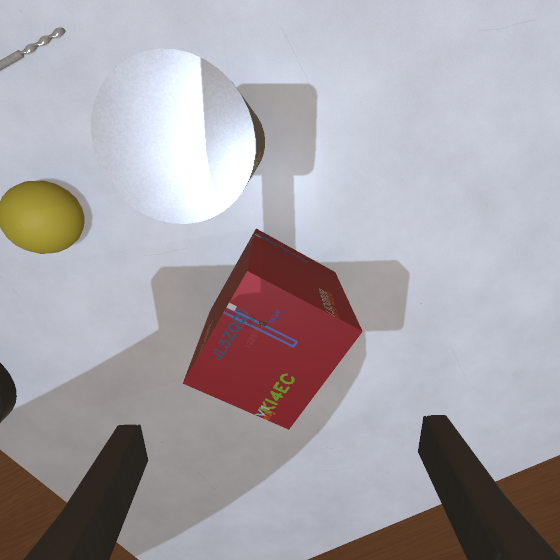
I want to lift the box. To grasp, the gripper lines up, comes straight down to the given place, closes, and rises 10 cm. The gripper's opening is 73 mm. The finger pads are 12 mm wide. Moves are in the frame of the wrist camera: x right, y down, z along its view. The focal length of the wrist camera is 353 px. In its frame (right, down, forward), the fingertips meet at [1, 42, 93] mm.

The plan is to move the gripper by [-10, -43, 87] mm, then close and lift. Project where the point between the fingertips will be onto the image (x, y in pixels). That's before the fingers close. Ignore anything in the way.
[261, 278]

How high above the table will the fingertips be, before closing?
90 mm

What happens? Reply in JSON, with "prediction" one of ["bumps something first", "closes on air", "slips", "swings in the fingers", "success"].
{"prediction": "slips"}
